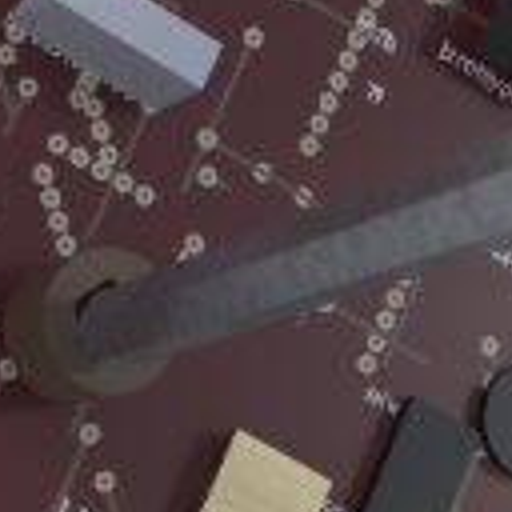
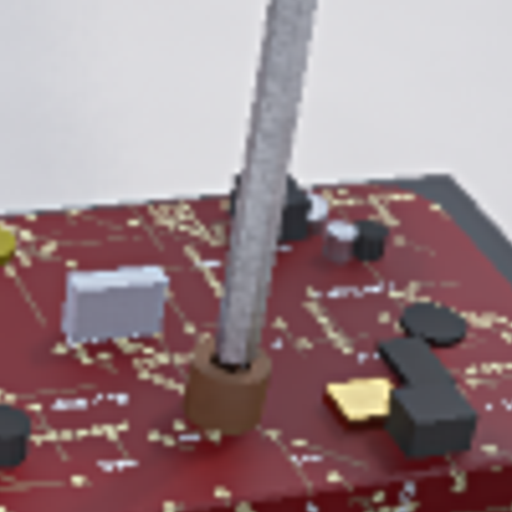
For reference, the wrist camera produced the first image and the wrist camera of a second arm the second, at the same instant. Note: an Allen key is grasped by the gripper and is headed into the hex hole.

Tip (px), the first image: [110, 330]
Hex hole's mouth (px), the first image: [111, 320]
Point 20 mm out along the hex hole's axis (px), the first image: [260, 277]
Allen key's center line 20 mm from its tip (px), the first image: [261, 278]
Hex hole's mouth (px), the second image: [231, 360]
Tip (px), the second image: [235, 355]
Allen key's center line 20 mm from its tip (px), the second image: [262, 189]
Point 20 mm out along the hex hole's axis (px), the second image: [262, 198]
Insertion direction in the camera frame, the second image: [-0.12, 0.78, 0.61]
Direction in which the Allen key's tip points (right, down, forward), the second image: [-0.11, 0.79, 0.60]
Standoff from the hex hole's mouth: 1.3 mm
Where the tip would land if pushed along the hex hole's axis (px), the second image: [233, 365]
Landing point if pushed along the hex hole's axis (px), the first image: [101, 333]
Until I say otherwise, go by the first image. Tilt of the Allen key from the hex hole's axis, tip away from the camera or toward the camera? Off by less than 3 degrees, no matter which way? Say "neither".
neither
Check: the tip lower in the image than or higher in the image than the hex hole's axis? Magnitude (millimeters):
Lower, 0.6 mm
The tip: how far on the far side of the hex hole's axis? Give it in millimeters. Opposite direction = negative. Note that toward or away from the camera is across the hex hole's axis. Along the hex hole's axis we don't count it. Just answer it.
-0.9
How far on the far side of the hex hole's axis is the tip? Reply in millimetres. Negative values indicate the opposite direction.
-0.9
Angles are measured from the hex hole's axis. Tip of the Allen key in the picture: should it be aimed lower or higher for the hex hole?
higher
